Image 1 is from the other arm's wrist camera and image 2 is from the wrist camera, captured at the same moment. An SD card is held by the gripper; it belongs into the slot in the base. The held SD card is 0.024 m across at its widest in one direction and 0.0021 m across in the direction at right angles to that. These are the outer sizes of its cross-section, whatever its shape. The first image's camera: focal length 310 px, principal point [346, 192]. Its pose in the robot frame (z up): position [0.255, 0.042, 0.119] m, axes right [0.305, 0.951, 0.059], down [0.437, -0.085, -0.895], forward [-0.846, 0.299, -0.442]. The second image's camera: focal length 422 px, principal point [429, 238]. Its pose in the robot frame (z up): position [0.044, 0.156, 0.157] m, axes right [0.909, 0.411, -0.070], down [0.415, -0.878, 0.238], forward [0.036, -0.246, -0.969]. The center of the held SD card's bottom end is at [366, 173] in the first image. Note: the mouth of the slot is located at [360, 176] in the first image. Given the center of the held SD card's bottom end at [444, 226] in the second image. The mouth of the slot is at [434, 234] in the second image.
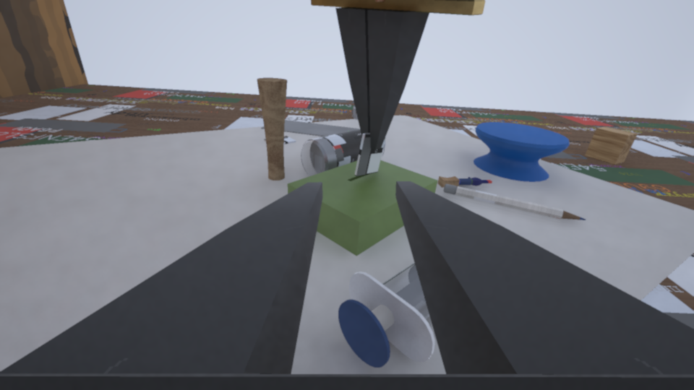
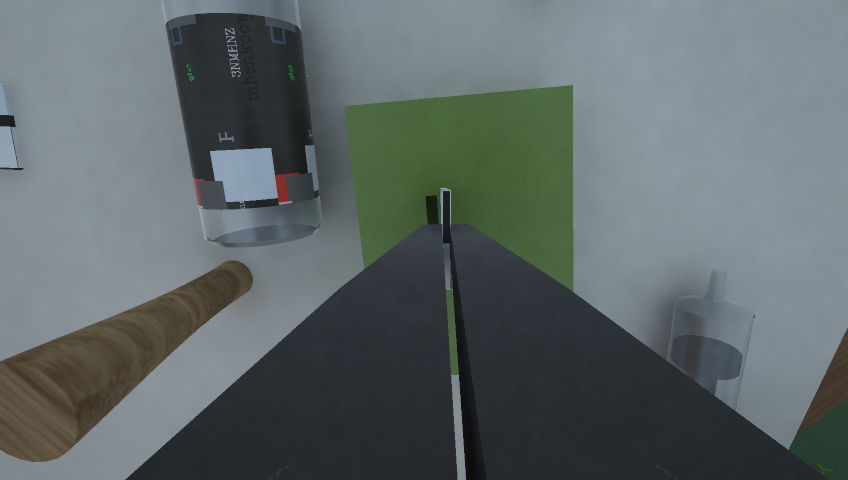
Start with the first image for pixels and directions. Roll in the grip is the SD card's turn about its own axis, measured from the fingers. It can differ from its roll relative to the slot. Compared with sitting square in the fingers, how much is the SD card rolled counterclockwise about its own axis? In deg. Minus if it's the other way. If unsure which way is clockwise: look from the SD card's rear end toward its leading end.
0
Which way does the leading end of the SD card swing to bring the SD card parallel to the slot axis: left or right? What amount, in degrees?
Right, 6 degrees
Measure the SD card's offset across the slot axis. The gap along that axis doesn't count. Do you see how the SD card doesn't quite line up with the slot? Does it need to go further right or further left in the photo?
It needs to go further left.
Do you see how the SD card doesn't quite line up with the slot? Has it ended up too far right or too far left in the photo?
It's ended up too far right.
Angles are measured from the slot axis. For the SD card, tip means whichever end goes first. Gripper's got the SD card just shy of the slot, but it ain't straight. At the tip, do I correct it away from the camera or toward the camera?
Away
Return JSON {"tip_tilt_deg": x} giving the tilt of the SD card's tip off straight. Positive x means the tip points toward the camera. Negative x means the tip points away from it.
{"tip_tilt_deg": 2}
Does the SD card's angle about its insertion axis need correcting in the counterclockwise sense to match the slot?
Yes.
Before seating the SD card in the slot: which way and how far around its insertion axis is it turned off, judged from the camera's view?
clockwise 4°
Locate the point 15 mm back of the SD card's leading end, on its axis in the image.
[370, 155]
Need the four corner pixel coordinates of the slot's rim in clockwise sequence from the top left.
[347, 179], [368, 171], [372, 172], [350, 181]
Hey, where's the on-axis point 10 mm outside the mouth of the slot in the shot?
[361, 164]
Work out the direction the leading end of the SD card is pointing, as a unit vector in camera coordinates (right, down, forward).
[-0.17, 0.90, 0.41]
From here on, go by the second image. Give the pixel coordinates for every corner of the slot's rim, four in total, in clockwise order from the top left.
[425, 196], [436, 195], [442, 272], [431, 272]
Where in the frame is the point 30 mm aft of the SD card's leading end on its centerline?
[446, 239]
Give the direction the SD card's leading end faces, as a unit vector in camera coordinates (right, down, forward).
[0.02, -0.13, 0.99]
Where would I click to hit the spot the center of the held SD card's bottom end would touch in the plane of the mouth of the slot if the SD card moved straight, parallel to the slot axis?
[444, 224]
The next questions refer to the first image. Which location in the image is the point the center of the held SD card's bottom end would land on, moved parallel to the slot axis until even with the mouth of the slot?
[366, 176]
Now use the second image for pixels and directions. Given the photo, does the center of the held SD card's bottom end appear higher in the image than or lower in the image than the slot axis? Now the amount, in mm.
Higher, 3.4 mm
